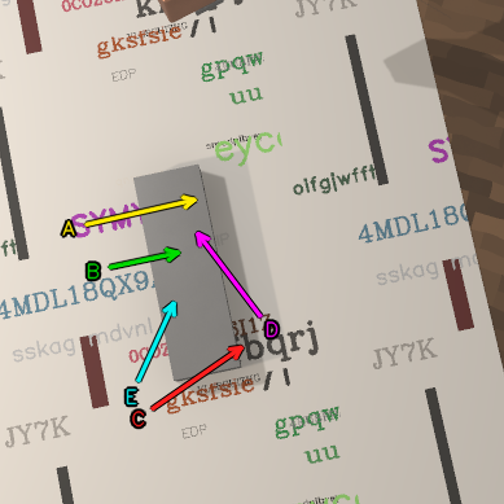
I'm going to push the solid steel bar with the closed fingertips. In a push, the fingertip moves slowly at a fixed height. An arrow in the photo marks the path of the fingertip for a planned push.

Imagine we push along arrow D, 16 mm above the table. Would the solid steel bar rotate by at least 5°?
Yes.
